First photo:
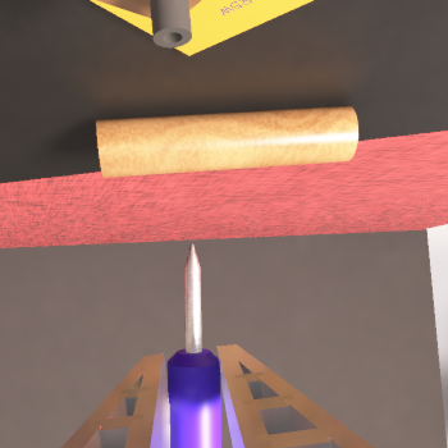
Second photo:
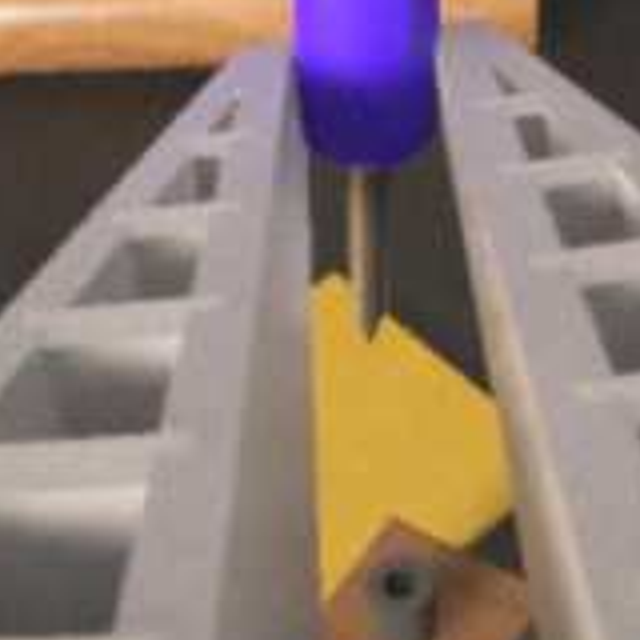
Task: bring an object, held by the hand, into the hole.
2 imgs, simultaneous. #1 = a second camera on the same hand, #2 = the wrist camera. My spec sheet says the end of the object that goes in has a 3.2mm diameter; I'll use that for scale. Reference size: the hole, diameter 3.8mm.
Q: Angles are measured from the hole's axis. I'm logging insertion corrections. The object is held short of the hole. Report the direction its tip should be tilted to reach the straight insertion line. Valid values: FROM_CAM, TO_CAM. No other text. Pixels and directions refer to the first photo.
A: FROM_CAM

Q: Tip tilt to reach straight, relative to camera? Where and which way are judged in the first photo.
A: 7° away from the camera.

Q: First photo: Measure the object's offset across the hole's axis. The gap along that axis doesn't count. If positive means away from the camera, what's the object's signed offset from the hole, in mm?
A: +3 mm
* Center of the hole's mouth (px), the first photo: [172, 37]
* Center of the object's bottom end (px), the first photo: [192, 243]
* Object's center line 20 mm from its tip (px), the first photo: [193, 345]
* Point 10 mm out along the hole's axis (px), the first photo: [177, 91]
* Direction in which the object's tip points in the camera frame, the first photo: [-0.01, -0.99, -0.12]
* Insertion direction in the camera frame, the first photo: [-0.09, -1.00, 0.00]
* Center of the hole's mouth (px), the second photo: [399, 583]
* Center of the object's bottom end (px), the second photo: [369, 344]
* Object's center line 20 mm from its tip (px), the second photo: [367, 158]
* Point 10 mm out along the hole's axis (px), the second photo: [393, 537]
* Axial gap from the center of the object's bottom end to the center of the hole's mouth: 38 mm
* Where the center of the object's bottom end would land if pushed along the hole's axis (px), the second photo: [397, 561]
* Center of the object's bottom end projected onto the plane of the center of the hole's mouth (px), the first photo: [173, 45]

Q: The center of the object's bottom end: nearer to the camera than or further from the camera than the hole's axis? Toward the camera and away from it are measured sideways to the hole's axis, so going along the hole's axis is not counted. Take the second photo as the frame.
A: Further

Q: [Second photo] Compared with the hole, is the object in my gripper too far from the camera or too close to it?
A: It's too far from the camera.

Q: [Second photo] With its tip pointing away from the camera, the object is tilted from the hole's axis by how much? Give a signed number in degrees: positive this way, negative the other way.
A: -7

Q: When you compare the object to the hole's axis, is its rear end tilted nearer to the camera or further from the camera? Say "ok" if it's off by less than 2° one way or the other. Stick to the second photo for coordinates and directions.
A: Further
